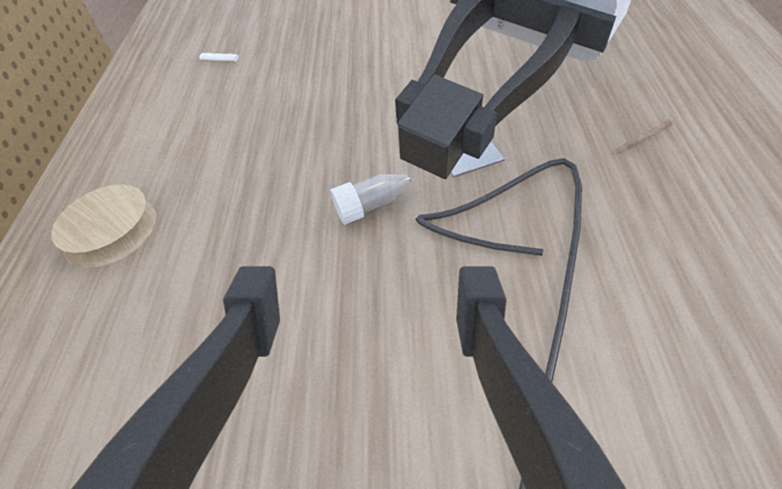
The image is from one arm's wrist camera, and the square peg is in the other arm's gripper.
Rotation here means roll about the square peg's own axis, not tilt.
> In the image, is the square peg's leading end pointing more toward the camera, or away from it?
Toward
